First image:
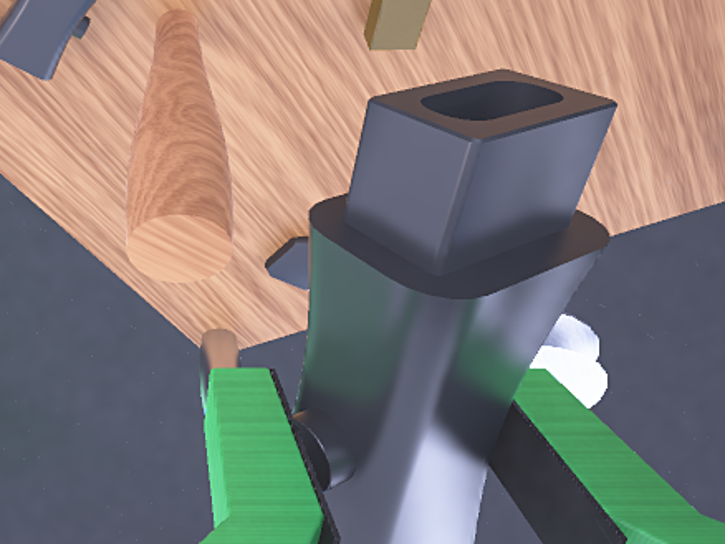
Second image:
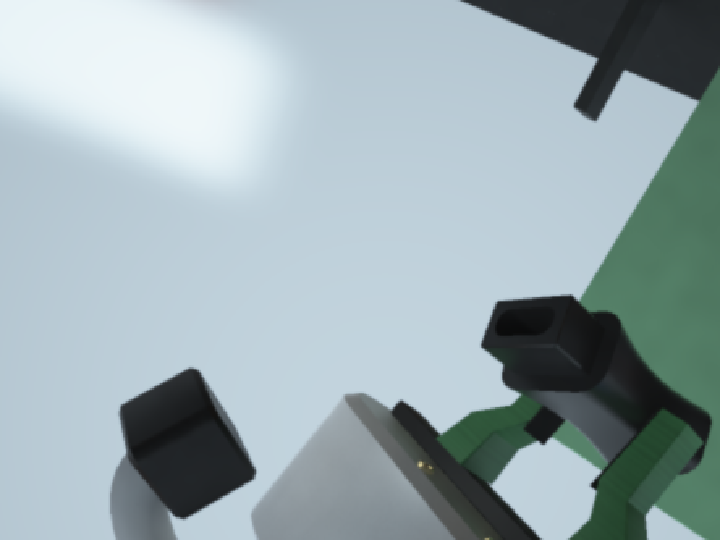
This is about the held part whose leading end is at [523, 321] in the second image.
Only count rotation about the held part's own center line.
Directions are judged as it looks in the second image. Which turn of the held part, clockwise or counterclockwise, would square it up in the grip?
clockwise
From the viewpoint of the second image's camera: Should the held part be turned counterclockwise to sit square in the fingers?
no
